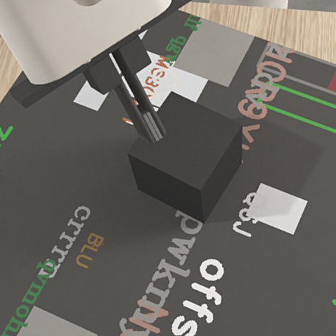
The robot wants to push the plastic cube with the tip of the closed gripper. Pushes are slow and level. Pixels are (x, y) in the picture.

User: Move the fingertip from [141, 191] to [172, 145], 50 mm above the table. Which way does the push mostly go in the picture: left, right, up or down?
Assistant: up

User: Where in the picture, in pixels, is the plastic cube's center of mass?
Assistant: [188, 158]

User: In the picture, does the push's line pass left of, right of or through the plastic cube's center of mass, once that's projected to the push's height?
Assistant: Left of it

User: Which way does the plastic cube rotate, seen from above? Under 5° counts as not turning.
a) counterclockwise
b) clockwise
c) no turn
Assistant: b
